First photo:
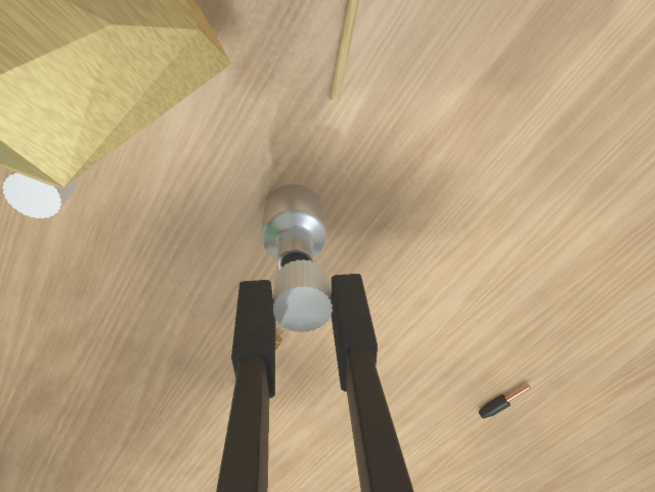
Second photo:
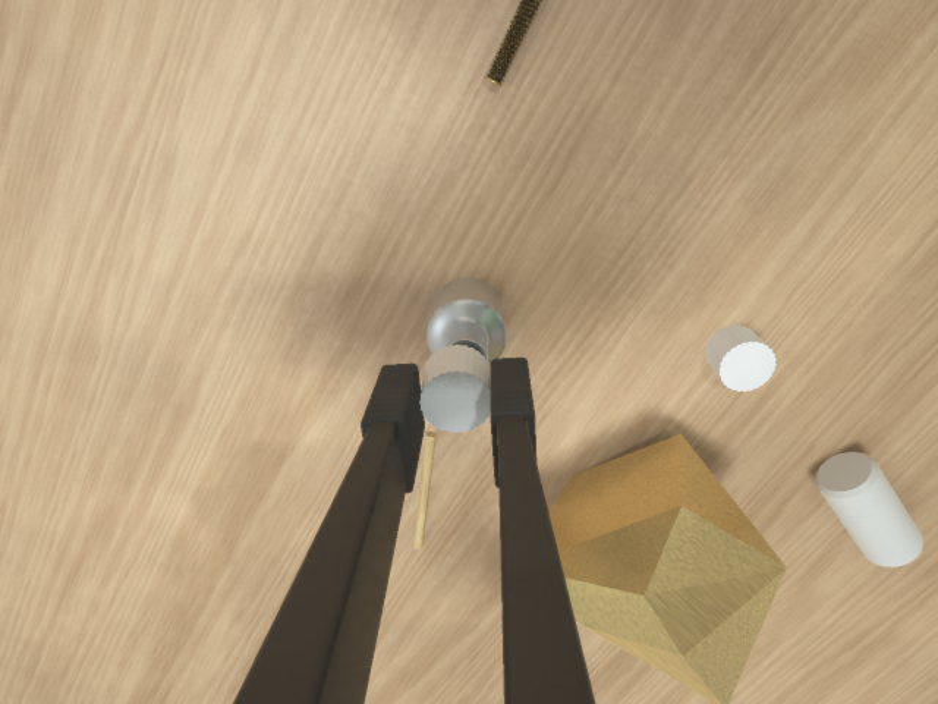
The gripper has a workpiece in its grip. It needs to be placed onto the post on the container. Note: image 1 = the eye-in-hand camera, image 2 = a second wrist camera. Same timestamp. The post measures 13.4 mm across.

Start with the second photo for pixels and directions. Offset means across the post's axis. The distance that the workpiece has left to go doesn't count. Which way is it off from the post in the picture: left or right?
Left

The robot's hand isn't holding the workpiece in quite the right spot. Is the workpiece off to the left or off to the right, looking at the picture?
It's off to the left.
